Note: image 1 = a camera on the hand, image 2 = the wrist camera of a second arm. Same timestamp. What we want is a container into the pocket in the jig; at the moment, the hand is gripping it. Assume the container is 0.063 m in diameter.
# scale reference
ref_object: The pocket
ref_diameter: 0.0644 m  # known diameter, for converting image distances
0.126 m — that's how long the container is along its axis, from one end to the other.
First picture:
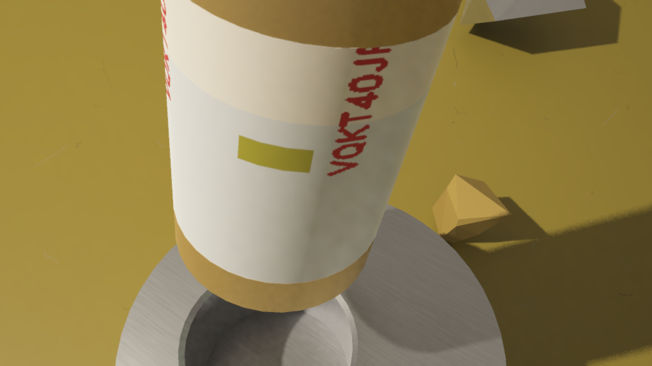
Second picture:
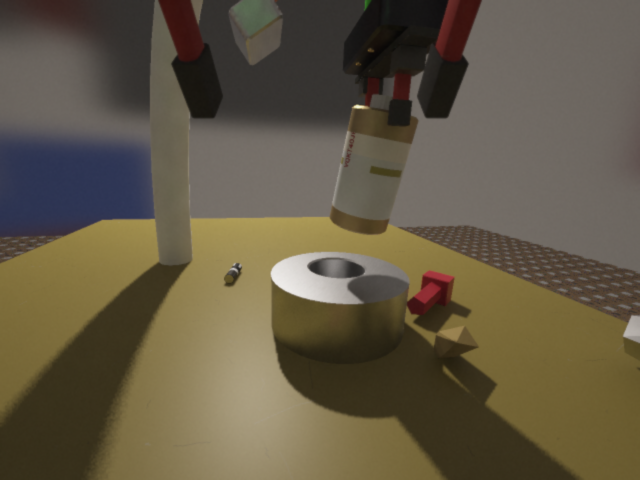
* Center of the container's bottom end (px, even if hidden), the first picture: [274, 230]
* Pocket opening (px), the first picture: [268, 342]
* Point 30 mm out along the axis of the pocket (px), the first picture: [261, 310]
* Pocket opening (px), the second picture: [336, 266]
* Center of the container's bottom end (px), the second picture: [357, 224]
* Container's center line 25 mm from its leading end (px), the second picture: [362, 202]
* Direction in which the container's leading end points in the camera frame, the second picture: [-0.18, 0.91, 0.38]
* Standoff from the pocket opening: 51 mm
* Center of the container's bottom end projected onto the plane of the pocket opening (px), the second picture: [354, 267]
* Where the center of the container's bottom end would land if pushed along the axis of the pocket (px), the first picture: [283, 296]
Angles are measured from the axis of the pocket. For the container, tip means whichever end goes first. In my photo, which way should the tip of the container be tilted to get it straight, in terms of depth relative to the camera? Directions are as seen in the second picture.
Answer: Toward the camera
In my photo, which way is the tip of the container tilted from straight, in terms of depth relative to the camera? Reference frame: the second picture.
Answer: Away from the camera
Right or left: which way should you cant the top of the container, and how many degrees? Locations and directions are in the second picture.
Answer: Left, 9 degrees
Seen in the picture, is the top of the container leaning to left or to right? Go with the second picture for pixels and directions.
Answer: right
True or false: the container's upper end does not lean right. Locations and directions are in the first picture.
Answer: false
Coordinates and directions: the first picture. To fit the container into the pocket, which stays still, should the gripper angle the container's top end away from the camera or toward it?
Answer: Angle the top end 5 degrees toward the camera.
